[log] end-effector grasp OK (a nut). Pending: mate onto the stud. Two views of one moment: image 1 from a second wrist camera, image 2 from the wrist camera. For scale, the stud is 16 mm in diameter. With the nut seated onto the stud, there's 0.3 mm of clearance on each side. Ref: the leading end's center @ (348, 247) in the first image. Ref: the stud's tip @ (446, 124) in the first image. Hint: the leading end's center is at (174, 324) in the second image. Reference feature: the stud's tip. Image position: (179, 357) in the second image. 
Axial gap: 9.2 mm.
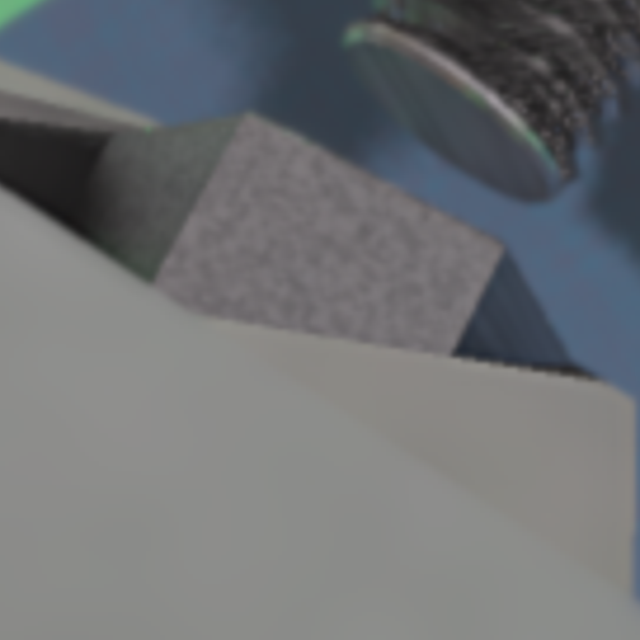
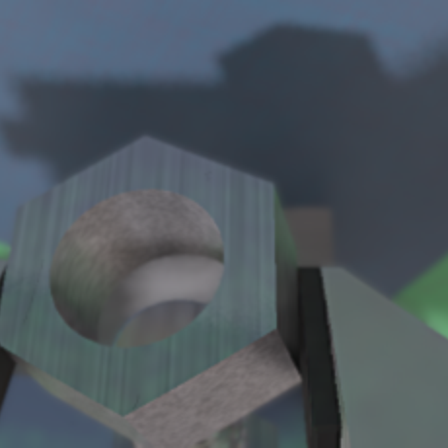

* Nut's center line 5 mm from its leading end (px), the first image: (308, 323)
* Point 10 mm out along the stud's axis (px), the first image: (340, 259)
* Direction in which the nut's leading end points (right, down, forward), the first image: [0.42, -0.86, 0.28]
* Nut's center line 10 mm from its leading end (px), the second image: (146, 282)
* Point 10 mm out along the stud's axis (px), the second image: (174, 321)
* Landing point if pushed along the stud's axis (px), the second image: (179, 358)
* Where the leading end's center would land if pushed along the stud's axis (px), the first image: (446, 123)
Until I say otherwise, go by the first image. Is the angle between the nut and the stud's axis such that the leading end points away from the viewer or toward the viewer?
Away
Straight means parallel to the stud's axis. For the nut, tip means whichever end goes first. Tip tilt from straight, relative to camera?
7° away from the camera.
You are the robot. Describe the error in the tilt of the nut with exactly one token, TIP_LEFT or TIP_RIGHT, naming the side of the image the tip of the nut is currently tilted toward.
TIP_LEFT
